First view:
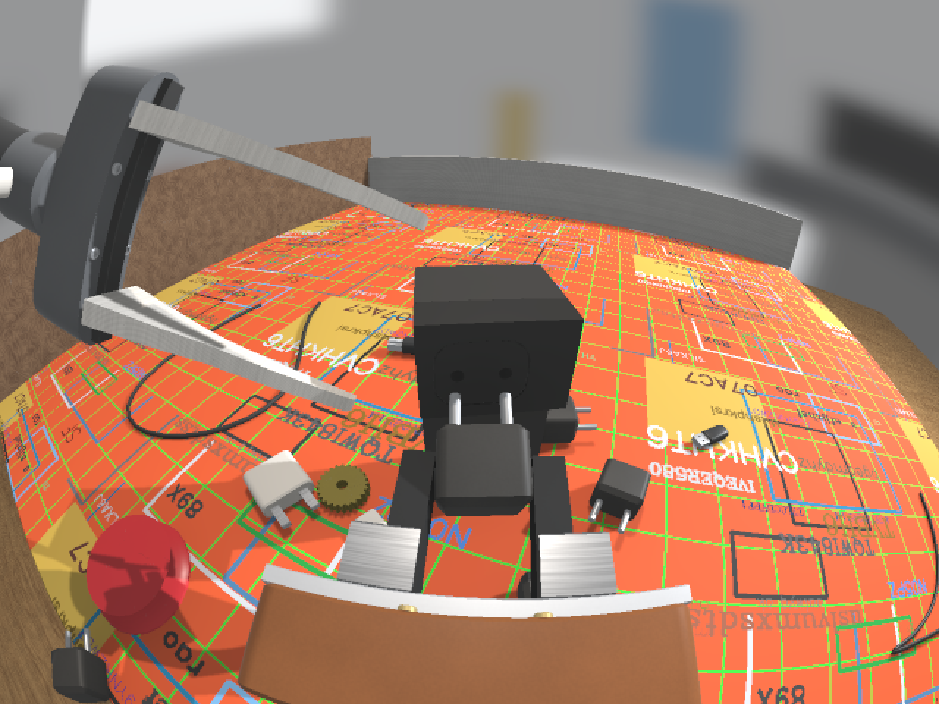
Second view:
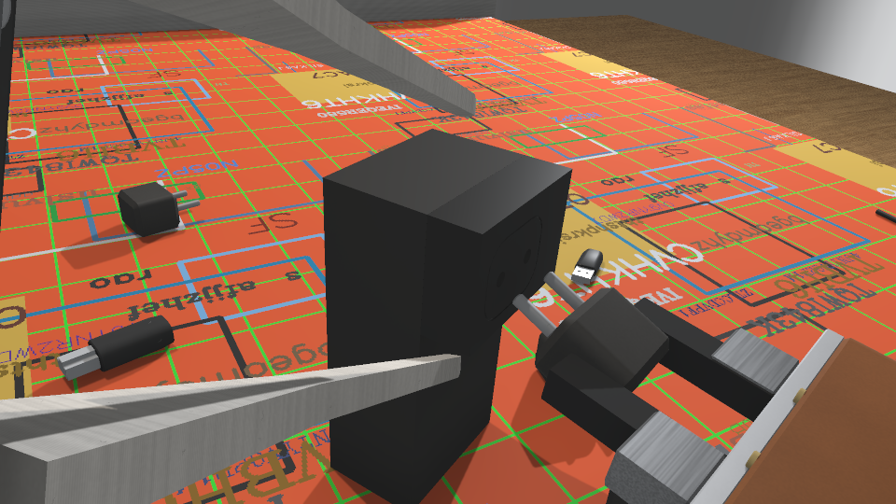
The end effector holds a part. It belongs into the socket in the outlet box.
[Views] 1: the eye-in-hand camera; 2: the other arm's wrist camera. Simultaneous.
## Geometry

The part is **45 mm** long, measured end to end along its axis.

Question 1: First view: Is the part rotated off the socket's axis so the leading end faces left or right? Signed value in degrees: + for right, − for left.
10
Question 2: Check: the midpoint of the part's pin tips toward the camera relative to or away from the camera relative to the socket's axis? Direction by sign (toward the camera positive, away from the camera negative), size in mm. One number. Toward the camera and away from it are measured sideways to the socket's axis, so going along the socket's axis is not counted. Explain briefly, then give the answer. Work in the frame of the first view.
The first view: leading end at (480, 394), socket at (481, 374)
The second view: leading end at (532, 286), socket at (514, 267)
Let g be the gap along the axis, d the offset away from the first view's camera, and s the offset to the right in the first view
s ≈ -2.2 mm
In the first view it looks 7.1 mm out along the axis: 0.61 g + 0.79 d + 0.01 s = 7.1
In the second view it looks 7.5 mm out along the axis: 0.94 g + 0.25 d + 0.25 s = 7.5
Solving: g = 7.8 mm, d = 3.0 mm
Answer: -3.0
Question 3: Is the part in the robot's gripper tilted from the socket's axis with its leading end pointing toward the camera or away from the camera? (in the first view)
Toward
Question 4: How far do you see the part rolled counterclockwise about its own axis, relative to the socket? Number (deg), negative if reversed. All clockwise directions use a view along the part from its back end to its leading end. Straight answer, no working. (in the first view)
1
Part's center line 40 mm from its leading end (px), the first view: (482, 498)
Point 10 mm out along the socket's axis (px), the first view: (485, 390)
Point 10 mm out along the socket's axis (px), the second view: (541, 277)
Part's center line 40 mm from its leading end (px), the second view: (624, 373)
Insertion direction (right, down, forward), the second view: [-0.84, -0.32, 0.44]
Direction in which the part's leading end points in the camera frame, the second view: [-0.69, -0.67, 0.27]
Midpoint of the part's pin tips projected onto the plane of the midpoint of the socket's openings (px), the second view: (511, 278)
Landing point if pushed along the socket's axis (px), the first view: (477, 381)
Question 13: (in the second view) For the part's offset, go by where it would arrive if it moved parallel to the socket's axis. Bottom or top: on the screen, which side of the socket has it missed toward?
bottom
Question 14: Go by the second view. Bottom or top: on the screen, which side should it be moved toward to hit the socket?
top
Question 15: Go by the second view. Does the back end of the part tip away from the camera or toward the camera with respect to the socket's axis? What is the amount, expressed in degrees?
Away, 9 deg
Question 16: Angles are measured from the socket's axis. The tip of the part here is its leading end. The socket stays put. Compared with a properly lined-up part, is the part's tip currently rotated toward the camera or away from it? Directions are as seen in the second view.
The tip is rotated 9° toward the camera.
